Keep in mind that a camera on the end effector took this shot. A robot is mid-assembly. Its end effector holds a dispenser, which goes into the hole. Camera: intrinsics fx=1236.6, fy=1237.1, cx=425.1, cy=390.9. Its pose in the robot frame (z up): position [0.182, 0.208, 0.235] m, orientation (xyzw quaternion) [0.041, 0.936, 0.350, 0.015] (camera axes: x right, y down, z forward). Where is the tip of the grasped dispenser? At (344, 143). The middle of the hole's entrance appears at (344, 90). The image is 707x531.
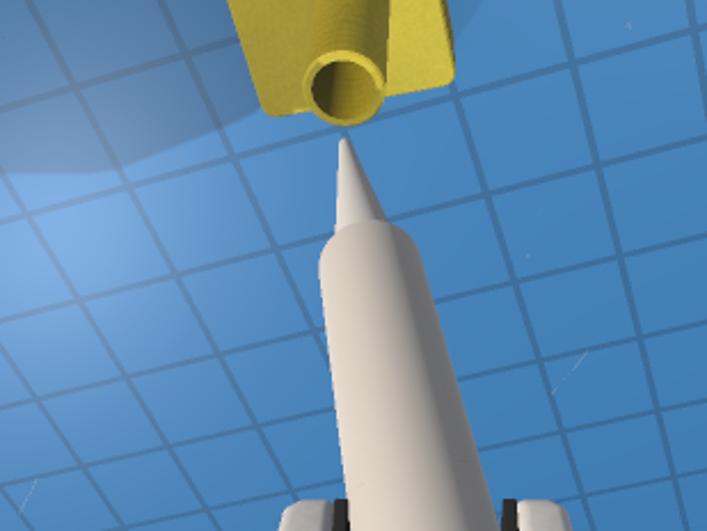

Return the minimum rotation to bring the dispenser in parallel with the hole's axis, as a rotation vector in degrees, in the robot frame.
[-9, 8, 0]

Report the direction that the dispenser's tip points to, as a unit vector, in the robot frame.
[0.14, 0.15, -0.98]

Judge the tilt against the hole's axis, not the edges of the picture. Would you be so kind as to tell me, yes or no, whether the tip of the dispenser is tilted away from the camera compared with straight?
Yes

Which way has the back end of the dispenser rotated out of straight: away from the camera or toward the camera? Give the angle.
Toward the camera, 10.5°

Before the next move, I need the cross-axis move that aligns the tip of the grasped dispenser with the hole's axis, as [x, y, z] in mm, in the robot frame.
[-0.6, -6.8, 0.0]

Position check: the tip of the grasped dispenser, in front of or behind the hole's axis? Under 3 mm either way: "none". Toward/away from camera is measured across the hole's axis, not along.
behind

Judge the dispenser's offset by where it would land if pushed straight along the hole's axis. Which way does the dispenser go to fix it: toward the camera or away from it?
Toward the camera, 6.8 mm.

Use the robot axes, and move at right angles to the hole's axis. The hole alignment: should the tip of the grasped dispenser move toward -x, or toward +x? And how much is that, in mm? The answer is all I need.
-x, 0.6 mm

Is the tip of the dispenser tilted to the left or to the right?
The tip is tilted to the left.

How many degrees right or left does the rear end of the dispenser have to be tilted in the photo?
6.0° left.

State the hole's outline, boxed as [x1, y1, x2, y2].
[311, 60, 376, 119]

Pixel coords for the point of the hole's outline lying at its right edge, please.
(376, 94)

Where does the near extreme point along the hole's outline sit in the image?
(347, 60)

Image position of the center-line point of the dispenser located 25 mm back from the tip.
(358, 207)

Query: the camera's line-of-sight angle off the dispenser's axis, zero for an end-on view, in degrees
20.4°

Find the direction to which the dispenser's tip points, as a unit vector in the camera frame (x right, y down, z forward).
[-0.13, -0.52, 0.85]

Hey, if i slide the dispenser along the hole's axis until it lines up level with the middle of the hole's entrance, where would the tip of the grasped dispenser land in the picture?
(346, 130)

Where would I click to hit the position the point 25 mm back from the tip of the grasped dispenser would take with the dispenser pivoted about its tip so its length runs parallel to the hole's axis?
(336, 235)
